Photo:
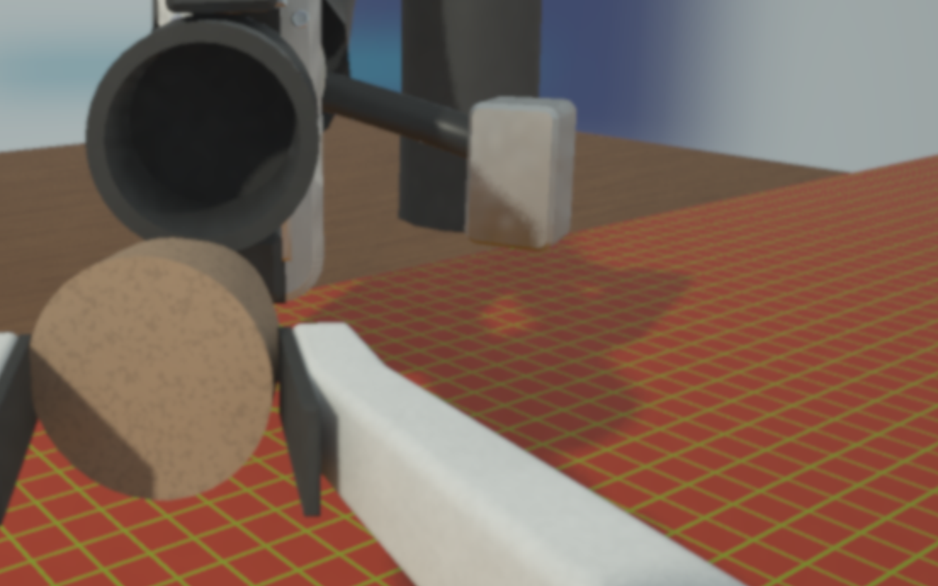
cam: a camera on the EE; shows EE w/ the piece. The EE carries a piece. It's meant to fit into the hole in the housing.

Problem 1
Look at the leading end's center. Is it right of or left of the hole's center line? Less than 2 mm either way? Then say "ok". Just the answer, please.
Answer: ok
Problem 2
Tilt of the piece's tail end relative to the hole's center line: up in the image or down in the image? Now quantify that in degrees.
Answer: 0°
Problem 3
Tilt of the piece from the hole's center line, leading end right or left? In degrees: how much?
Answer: right, 9°
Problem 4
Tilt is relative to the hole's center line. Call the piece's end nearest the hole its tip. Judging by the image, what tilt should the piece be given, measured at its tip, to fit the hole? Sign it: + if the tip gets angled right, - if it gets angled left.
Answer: -9°
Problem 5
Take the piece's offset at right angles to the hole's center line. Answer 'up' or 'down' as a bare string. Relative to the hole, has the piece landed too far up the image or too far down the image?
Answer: down
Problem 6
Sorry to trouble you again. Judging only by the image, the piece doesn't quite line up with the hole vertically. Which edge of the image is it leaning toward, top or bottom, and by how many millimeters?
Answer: Bottom, 25.7 mm
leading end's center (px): (199, 313)
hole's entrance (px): (201, 140)
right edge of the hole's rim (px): (300, 141)
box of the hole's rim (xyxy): [104, 42, 299, 236]
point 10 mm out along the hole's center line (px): (197, 149)
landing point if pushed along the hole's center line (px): (201, 305)
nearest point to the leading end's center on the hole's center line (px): (199, 144)
